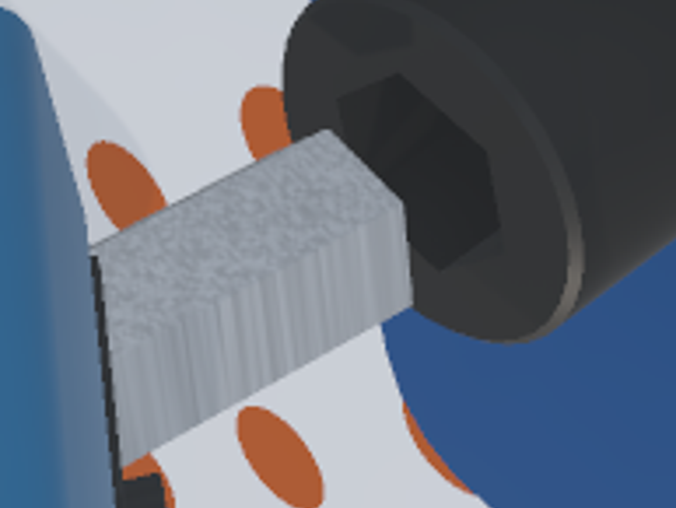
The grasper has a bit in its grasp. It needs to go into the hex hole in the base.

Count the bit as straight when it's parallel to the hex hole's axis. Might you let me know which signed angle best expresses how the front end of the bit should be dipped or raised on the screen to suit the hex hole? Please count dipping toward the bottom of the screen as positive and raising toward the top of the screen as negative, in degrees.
-6°
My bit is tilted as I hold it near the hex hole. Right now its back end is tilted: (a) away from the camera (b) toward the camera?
b
